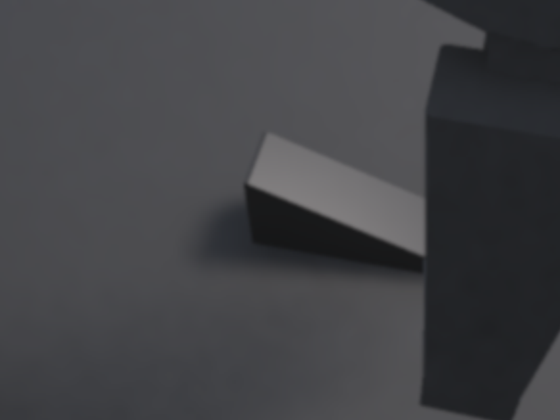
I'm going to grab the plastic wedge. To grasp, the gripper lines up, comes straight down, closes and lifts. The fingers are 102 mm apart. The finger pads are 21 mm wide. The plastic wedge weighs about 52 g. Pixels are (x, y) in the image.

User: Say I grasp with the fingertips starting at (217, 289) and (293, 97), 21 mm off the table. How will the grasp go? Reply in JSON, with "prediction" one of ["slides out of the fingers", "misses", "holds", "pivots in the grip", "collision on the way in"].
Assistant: {"prediction": "holds"}
